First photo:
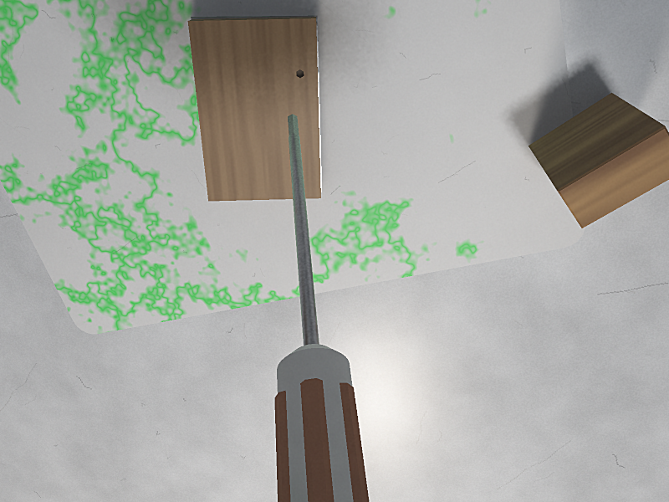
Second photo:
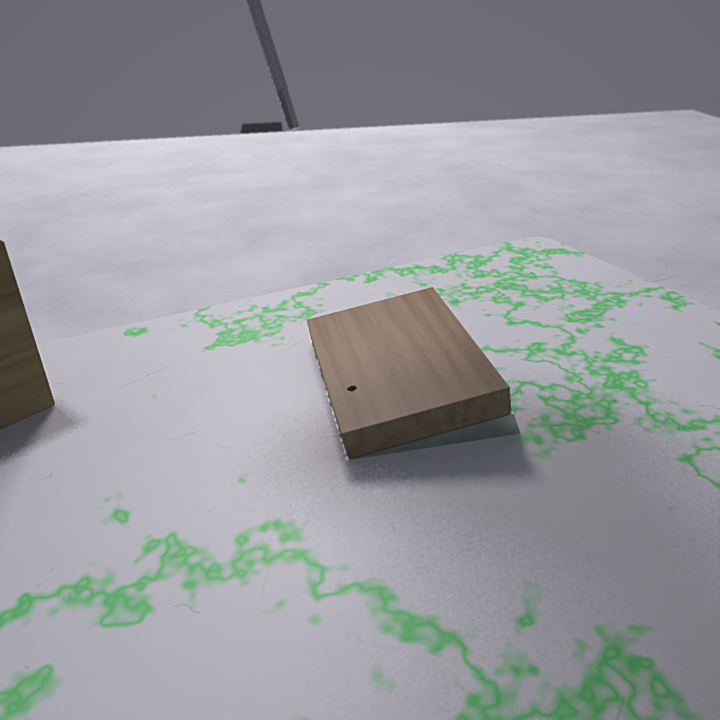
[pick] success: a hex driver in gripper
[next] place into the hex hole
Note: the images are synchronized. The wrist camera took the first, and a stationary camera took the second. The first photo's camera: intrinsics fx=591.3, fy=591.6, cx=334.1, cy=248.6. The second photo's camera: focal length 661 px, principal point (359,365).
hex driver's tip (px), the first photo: (292,118)
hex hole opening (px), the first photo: (300,73)
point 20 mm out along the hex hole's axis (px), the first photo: (298,81)
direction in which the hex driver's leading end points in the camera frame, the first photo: [-0.10, -0.72, 0.69]
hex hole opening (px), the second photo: (352,388)
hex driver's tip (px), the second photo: (294,129)
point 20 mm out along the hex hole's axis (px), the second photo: (339,335)
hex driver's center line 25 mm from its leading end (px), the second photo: (262,29)
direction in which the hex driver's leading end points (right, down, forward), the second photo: [0.30, 0.94, 0.18]
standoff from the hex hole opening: 81 mm
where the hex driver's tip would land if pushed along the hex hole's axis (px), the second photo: (352,387)
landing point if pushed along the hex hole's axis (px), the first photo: (299,75)
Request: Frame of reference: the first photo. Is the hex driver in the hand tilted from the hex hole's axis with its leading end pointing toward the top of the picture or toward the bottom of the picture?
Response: up
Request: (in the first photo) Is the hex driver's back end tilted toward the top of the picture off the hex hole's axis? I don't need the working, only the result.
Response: no
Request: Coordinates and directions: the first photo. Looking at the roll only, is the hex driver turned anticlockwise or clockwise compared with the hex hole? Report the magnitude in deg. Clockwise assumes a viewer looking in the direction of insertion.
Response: Hard to tell from this view: probably between 7° clockwise and 23° anticlockwise. I'd look again from closer, or from another side.
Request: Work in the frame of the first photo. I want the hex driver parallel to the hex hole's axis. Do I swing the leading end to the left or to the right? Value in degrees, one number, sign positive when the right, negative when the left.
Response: 4
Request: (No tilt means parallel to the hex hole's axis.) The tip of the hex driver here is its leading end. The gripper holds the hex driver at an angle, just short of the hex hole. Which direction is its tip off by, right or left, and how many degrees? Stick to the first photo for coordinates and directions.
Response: Left, 4 degrees
